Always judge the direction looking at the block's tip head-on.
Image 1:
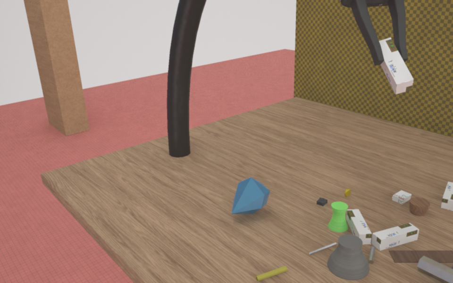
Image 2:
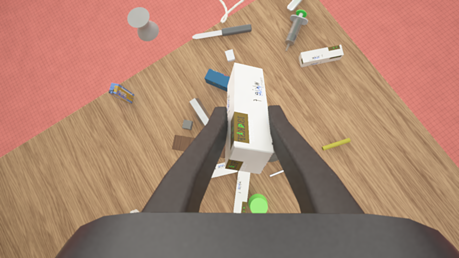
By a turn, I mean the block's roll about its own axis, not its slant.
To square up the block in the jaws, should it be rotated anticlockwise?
no

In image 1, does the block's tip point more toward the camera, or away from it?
toward

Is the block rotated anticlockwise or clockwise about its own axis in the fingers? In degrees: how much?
18° anticlockwise
